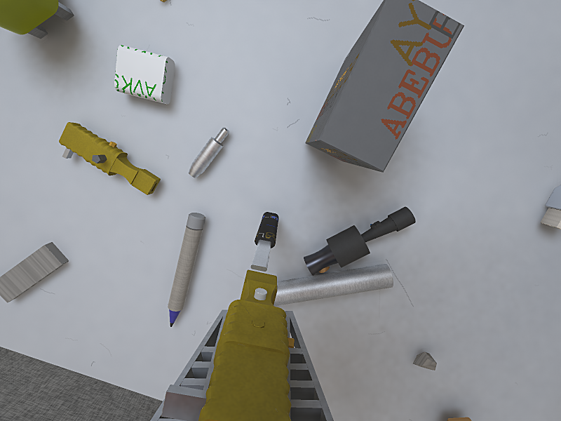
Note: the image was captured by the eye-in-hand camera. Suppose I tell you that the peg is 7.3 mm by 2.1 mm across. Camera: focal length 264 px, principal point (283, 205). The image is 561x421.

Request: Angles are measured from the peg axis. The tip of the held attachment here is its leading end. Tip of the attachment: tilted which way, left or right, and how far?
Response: 2.2° to the left
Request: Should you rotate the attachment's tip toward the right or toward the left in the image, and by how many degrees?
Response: Toward the right, 2.2°
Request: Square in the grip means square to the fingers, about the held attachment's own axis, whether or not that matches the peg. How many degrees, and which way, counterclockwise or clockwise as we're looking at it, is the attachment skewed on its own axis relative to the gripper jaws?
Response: 13.1 degrees clockwise
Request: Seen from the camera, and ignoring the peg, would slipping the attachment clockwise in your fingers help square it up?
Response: No
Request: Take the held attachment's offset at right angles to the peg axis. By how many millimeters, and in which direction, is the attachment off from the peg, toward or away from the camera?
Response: 4.3 mm away from the camera
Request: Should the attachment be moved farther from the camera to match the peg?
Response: No
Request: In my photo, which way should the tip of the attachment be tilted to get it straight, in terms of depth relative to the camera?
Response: Toward the camera
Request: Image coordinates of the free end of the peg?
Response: (258, 268)
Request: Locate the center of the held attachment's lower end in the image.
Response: (260, 280)
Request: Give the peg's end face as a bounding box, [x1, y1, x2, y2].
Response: [250, 264, 267, 271]
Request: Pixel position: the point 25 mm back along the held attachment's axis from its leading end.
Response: (256, 313)
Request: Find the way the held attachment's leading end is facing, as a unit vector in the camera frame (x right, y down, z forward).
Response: [-0.04, -0.16, 0.99]
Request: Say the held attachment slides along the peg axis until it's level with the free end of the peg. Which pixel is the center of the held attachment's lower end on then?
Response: (260, 277)
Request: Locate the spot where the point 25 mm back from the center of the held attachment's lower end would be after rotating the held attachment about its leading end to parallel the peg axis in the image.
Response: (252, 317)
